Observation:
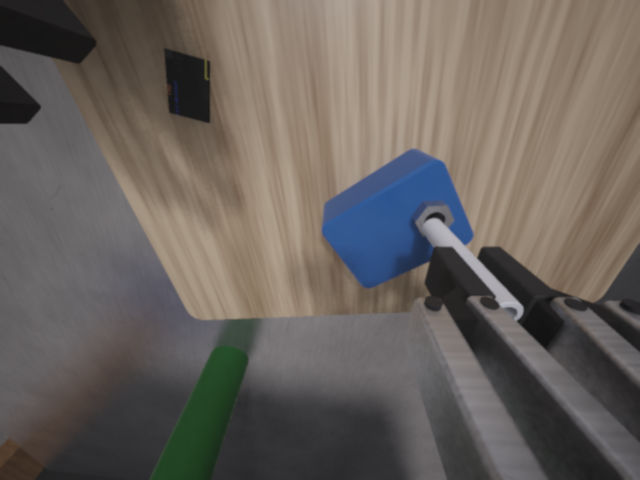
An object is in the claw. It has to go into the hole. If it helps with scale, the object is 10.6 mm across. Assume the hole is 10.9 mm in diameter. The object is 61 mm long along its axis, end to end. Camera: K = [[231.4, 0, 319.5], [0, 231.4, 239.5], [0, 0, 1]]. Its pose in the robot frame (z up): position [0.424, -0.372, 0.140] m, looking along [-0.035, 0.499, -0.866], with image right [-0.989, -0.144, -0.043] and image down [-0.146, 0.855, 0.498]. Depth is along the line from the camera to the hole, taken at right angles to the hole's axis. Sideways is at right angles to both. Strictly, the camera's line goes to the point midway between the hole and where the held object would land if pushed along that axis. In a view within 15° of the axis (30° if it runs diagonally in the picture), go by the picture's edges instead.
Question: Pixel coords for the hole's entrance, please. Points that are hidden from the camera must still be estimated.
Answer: x=434, y=221
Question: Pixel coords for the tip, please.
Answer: x=432, y=227
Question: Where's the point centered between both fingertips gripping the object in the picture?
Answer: x=460, y=266
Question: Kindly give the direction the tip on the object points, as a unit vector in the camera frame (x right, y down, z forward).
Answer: [0.04, -0.50, 0.87]
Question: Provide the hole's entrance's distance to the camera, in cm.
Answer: 13.8 cm
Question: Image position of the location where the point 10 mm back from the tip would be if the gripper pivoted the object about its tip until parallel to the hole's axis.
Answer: x=439, y=236
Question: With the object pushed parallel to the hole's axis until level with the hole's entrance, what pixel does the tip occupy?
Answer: x=432, y=227
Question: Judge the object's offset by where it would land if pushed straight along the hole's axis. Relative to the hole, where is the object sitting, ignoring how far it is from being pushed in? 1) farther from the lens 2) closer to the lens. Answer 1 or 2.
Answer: 1
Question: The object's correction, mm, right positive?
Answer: 3 mm
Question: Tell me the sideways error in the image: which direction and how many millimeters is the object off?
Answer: Left, 3 mm
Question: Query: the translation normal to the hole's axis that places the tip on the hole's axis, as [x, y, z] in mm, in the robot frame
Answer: [0.0, -3.5, 0.0]
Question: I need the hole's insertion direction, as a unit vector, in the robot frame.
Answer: [0.00, 0.00, -1.00]
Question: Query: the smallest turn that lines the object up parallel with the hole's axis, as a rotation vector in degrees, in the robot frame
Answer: [0, 0, 0]
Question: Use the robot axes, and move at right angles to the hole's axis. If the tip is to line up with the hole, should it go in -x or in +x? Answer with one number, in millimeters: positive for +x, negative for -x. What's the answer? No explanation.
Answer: 0
